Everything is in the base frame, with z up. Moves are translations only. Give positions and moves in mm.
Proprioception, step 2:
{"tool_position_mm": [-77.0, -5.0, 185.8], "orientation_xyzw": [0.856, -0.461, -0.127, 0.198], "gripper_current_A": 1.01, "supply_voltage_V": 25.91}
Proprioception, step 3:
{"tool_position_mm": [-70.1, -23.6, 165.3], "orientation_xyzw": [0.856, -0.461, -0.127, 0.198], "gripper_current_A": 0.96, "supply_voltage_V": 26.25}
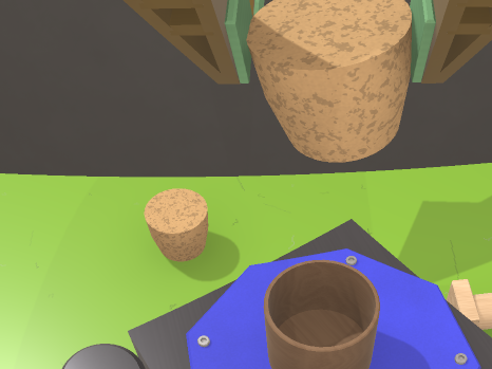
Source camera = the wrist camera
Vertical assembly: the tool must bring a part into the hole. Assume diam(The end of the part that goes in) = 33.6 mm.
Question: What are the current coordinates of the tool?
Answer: [-70.1, -23.6, 165.3]
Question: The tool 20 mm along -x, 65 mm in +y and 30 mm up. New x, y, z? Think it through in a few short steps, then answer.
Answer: Now at [-70.1, -23.6, 165.3]
Move by [-20.0, 65.0, 30.0]
x: -70.1 - 20.0 = -90.1
y: -23.6 + 65.0 = 41.4
z: 165.3 + 30.0 = 195.3
Answer: [-90.1, 41.4, 195.3]
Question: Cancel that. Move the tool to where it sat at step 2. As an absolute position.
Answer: [-77.0, -5.0, 185.8]
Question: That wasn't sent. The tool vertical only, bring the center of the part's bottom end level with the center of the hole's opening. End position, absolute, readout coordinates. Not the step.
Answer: [-70.1, -23.6, 94.7]
